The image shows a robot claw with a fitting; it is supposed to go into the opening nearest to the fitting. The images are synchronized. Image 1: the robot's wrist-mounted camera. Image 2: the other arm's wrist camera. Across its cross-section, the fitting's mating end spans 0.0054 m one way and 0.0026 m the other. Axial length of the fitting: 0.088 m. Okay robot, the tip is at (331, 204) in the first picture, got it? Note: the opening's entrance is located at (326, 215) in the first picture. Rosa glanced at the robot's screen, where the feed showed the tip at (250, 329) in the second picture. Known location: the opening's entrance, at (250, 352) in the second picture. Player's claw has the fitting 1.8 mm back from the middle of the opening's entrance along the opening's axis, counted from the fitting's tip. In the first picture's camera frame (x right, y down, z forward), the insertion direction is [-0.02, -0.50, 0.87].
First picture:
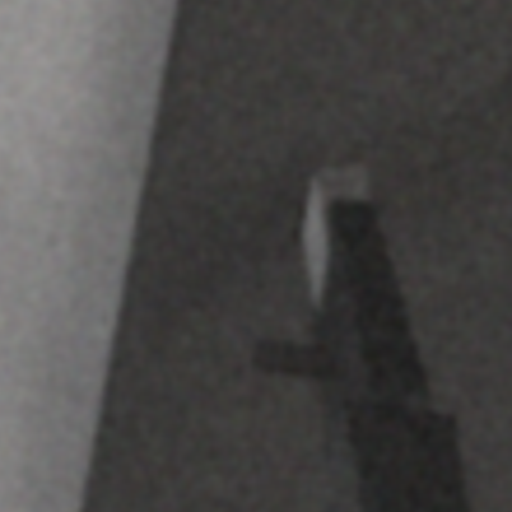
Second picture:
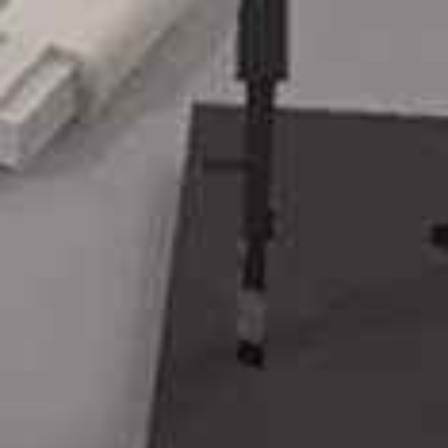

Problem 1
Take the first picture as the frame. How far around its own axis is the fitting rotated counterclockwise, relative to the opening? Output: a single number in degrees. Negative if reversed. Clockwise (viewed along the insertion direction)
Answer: 2.2
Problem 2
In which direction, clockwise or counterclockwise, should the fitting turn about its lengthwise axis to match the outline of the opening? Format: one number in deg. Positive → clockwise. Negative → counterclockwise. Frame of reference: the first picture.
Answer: 2.2
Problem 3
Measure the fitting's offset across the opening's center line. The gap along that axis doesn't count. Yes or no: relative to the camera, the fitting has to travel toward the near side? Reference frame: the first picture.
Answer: No
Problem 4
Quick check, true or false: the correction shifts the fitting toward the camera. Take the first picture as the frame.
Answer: False
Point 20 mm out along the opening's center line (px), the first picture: (354, 380)
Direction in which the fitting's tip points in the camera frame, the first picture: [-0.02, -0.49, 0.87]
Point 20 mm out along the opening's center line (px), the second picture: (257, 189)
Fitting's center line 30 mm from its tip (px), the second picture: (261, 77)
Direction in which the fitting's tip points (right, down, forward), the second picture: [-0.04, 0.86, 0.52]
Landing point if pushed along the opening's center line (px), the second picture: (250, 343)
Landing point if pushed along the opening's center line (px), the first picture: (329, 190)
